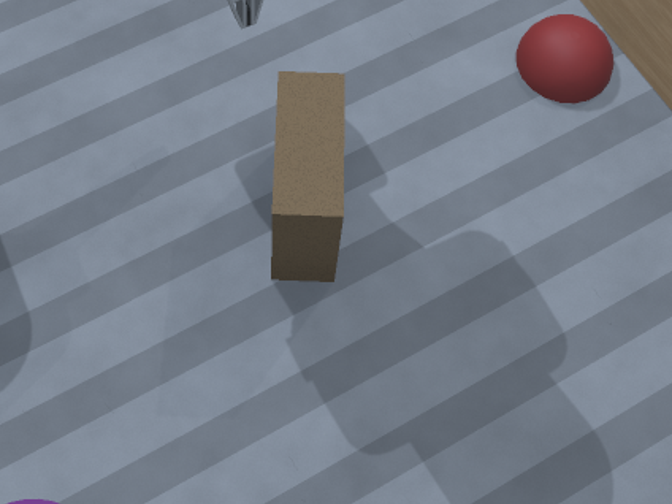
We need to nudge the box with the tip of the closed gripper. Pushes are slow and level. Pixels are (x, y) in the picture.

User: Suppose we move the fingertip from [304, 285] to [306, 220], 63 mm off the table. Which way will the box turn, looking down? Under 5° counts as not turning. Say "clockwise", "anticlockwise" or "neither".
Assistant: neither
